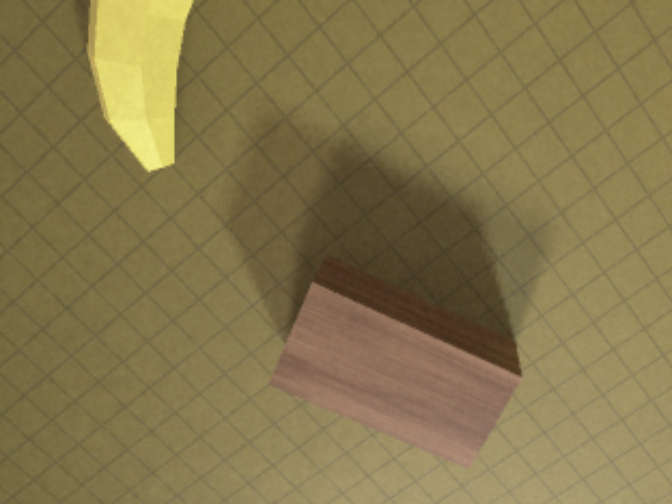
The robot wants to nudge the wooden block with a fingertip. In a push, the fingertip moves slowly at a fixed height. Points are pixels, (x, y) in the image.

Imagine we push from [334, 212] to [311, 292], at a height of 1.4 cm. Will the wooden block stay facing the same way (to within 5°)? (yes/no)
no
